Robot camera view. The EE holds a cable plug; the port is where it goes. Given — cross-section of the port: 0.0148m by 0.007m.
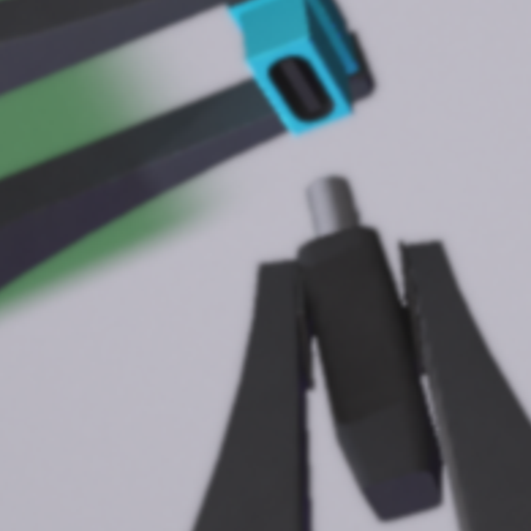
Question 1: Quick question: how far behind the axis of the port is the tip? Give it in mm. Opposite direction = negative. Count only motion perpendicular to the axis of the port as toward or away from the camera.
-1

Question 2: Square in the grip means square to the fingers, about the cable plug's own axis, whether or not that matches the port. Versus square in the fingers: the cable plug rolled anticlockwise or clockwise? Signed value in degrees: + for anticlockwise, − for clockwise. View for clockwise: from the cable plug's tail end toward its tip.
+7

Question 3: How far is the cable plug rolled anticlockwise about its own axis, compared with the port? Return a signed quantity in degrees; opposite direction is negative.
-9

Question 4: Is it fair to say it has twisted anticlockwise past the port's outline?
No

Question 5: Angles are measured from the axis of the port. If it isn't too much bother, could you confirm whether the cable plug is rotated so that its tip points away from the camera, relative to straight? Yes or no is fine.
No

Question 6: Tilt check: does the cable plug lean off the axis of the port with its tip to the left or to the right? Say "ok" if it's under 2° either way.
Left

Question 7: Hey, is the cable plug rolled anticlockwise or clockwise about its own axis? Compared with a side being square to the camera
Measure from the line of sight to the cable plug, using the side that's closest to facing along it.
Anticlockwise
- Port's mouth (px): (301,90)
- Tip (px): (333,201)
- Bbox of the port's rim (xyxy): [266, 54, 335, 123]

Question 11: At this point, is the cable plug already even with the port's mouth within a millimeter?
No
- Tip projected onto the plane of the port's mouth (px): (314,84)
